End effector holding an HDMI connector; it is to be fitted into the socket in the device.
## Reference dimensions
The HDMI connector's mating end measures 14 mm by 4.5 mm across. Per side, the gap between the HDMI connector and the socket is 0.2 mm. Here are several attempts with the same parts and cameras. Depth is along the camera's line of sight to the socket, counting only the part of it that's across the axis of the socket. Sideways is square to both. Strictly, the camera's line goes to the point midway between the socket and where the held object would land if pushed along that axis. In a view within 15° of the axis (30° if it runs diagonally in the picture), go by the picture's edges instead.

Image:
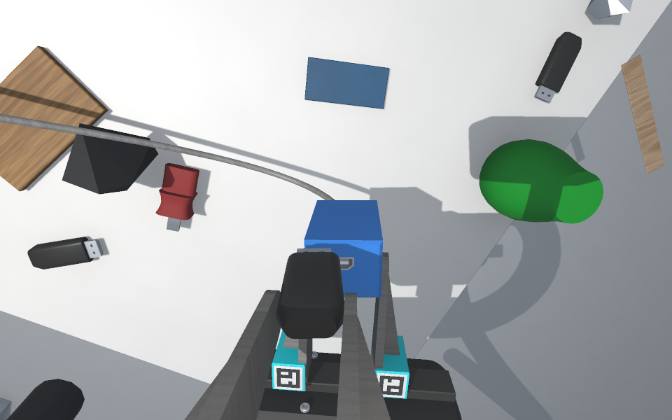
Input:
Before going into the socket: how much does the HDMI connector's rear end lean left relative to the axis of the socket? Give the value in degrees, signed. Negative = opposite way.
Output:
-5
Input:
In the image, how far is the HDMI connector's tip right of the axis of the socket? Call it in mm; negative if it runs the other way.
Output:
-10
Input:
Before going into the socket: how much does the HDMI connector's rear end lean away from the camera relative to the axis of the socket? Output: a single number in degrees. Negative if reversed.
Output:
-4
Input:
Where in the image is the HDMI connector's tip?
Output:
[314, 253]
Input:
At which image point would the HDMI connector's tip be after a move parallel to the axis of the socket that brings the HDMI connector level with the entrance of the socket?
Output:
[315, 246]

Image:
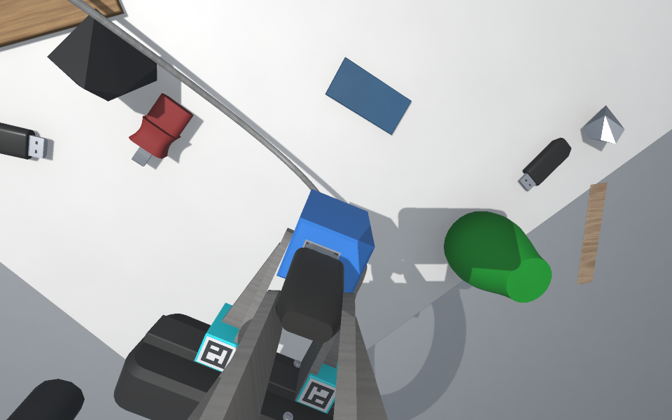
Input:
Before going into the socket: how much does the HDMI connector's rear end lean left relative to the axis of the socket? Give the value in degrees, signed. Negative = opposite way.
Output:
0
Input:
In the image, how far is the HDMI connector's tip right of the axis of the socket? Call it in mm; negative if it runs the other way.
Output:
0
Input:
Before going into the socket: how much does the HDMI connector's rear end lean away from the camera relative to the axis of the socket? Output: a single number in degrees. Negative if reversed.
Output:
0
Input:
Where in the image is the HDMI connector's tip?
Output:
[320, 254]
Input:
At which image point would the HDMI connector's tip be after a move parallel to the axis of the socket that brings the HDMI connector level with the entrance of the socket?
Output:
[320, 252]

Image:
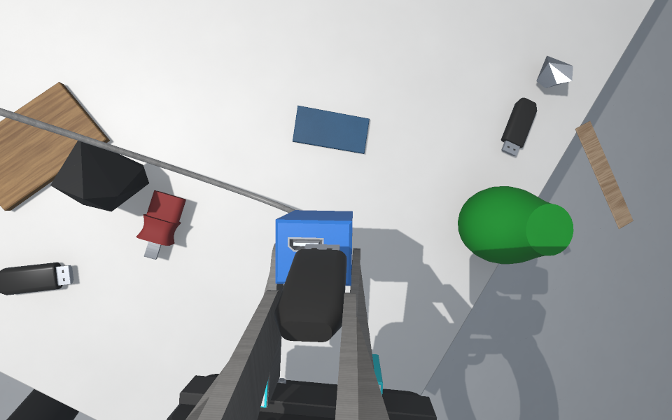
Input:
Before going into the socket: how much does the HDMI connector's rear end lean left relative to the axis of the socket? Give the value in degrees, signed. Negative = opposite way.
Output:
1
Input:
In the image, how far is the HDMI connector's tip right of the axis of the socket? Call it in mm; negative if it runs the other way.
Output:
8
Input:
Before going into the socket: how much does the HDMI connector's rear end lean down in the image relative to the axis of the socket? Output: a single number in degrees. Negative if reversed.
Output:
16
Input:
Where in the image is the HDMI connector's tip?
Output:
[322, 248]
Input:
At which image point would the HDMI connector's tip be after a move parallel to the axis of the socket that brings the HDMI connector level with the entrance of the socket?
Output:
[324, 245]

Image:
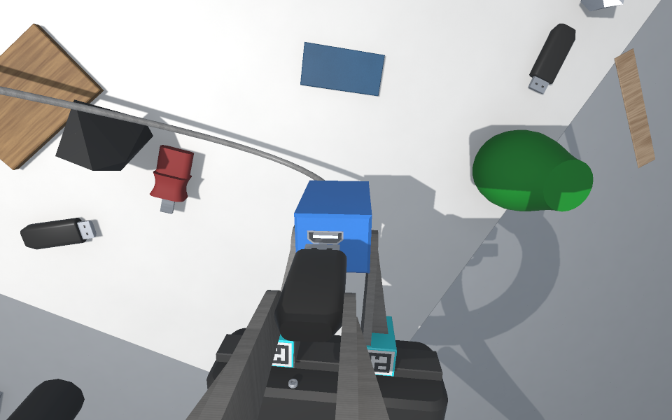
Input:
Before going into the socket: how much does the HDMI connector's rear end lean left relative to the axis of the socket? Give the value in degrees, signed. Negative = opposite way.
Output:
0
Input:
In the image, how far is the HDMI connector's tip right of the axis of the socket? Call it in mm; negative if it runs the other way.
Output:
0
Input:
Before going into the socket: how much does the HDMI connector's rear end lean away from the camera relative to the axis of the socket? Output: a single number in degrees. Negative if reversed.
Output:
0
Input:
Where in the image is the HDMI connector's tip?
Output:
[322, 248]
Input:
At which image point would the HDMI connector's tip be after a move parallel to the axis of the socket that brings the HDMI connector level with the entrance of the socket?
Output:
[325, 237]

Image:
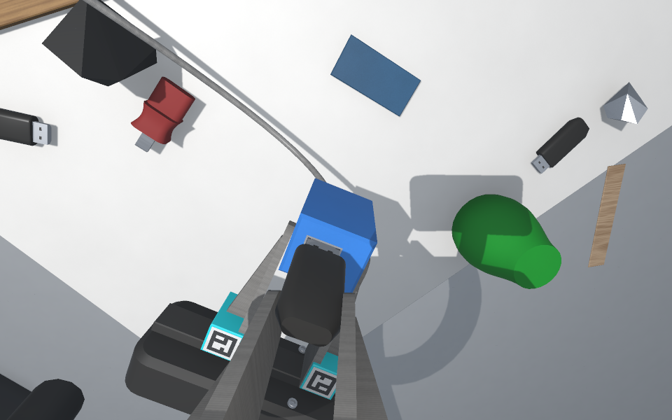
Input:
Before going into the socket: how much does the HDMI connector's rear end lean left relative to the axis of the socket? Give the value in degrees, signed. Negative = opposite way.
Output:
0
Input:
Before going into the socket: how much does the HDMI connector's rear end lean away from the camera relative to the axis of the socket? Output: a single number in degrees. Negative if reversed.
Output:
0
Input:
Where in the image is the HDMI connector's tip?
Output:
[322, 248]
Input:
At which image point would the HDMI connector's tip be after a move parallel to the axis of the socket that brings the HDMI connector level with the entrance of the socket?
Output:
[322, 247]

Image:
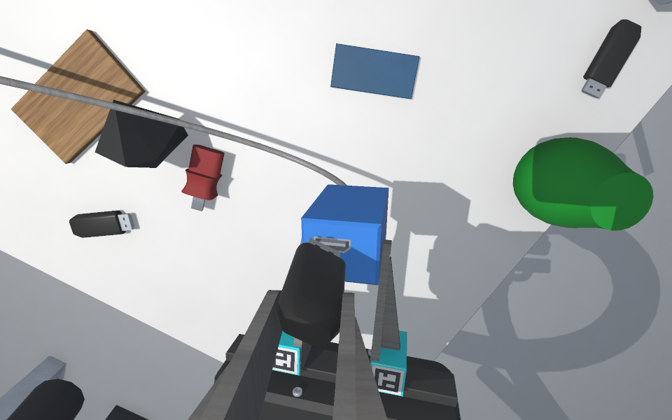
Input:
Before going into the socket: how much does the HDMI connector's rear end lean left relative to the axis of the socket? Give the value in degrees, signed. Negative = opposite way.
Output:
-7
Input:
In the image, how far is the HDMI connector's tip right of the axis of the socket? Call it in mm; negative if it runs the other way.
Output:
-3
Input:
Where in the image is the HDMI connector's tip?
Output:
[322, 248]
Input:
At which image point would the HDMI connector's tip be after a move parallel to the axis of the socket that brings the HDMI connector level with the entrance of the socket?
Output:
[325, 243]

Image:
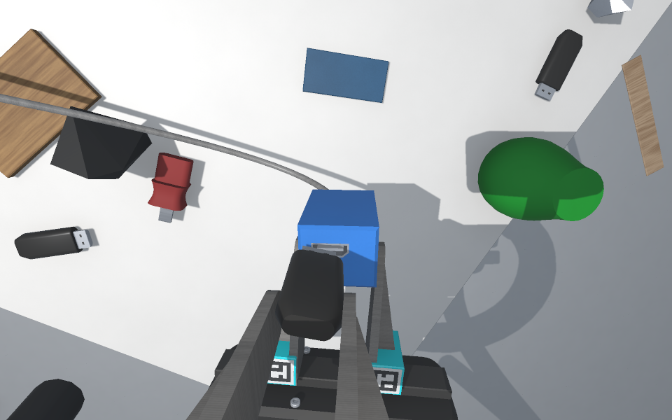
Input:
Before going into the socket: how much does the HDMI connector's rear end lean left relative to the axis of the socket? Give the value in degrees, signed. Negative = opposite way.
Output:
-2
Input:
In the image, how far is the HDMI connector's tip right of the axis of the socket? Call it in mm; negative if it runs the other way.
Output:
-5
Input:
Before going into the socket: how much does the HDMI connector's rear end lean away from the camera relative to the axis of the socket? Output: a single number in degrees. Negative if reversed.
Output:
-3
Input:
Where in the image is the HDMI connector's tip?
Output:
[318, 253]
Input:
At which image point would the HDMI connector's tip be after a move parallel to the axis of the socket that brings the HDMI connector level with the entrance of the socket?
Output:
[319, 250]

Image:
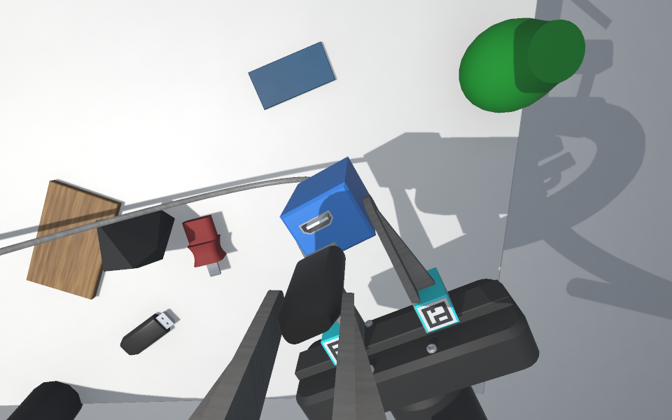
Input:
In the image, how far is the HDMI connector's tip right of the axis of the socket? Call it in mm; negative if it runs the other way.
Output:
5
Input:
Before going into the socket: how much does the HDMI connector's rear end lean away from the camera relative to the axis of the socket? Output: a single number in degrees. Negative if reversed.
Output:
-3
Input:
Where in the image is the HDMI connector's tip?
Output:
[322, 252]
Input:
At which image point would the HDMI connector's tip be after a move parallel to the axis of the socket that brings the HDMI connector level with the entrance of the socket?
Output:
[325, 237]
